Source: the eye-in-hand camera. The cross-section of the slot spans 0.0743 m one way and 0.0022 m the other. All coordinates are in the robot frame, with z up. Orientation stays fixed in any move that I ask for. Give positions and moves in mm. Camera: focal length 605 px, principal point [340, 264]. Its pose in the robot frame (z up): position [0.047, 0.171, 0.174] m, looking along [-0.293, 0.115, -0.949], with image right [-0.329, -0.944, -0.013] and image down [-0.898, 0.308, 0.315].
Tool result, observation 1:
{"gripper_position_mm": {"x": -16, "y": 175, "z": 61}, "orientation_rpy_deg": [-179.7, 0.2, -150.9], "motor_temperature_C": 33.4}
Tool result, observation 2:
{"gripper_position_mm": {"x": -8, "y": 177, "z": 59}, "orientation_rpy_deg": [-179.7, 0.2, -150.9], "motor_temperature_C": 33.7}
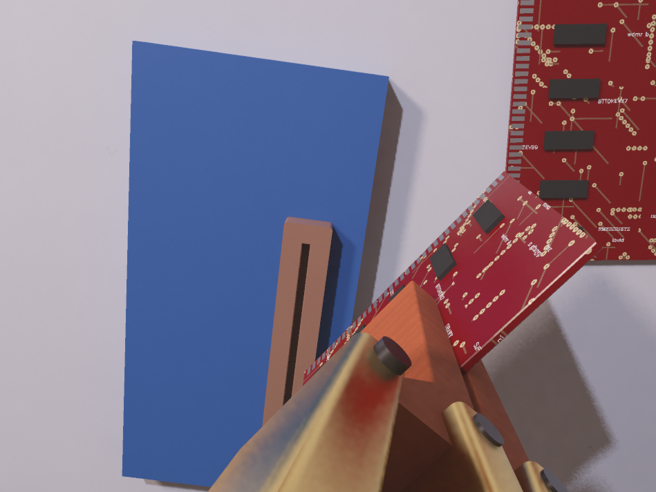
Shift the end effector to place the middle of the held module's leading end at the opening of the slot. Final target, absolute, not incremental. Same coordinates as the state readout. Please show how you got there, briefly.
Now at {"x": -8, "y": 177, "z": 59}
Move by {"x": -20, "y": 39, "z": -15}
x: -8 - 20 = -28
y: 177 + 39 = 216
z: 59 - 15 = 44
So: {"x": -28, "y": 216, "z": 44}
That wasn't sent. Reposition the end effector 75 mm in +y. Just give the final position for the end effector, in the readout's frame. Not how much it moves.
{"x": -8, "y": 252, "z": 59}
